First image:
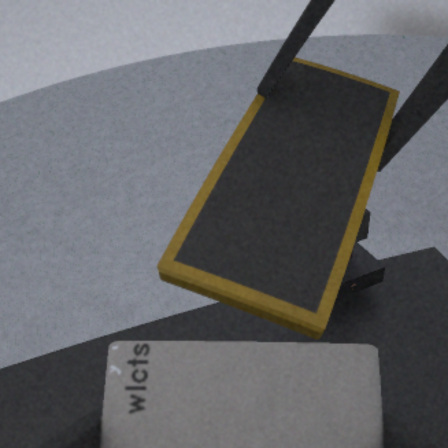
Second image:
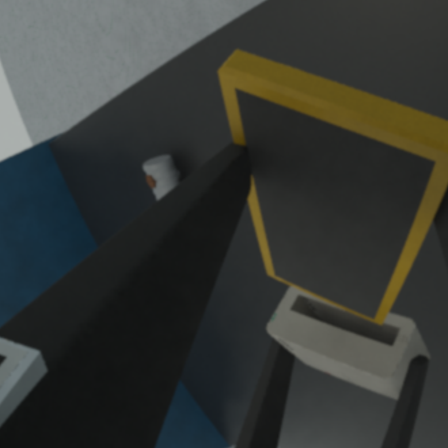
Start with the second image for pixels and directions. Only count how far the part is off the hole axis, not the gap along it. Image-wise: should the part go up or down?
Down
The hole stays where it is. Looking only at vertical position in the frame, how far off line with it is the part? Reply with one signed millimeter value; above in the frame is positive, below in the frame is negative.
+4.4 mm
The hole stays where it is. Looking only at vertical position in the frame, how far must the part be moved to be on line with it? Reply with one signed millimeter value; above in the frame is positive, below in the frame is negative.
-4.4 mm
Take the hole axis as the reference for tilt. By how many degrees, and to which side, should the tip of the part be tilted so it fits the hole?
19.2° to the right
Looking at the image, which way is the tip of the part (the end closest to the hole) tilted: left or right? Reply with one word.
left
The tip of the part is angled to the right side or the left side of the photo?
It is angled to the left side.
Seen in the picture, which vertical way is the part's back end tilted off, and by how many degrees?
Down, 9.2°
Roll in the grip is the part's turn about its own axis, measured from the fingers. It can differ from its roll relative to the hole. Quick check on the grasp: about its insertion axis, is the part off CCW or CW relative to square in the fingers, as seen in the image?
CW
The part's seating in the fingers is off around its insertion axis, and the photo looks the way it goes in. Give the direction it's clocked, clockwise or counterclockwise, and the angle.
clockwise, 21.8°
